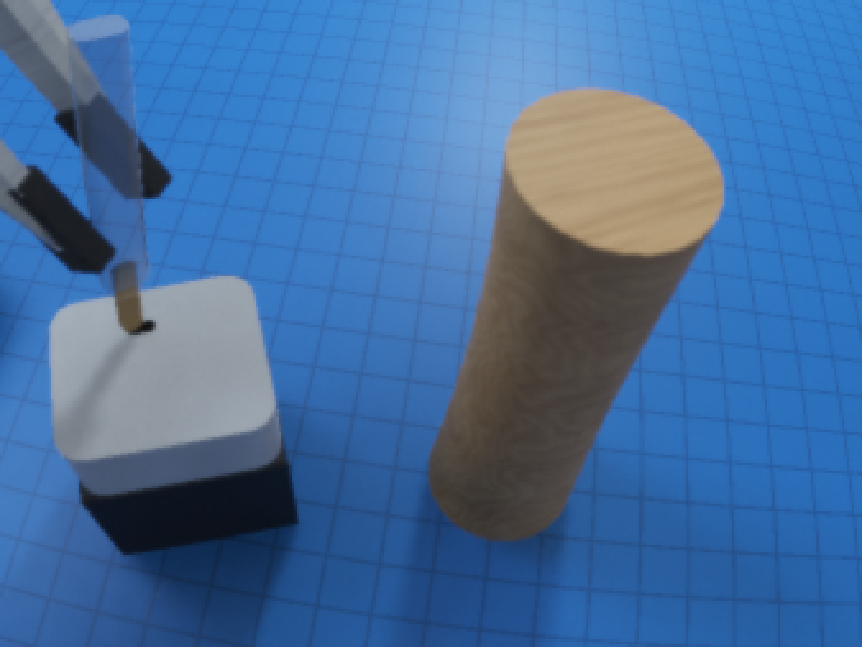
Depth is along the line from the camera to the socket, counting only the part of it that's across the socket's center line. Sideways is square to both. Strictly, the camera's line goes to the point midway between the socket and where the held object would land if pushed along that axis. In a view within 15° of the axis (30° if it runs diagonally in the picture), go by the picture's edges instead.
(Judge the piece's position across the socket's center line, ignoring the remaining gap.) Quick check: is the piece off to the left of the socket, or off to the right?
It's off to the left.
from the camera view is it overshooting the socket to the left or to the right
to the left
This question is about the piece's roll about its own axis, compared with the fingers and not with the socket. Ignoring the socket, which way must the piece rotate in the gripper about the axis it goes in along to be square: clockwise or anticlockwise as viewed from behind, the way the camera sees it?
anticlockwise
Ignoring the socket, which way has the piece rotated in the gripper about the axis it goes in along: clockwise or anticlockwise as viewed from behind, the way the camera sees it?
clockwise
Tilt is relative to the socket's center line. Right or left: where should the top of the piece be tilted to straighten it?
left
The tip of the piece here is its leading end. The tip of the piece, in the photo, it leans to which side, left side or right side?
left
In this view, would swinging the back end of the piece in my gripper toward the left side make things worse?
No
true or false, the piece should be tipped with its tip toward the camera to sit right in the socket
false
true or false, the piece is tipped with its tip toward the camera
true
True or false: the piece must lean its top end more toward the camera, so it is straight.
True
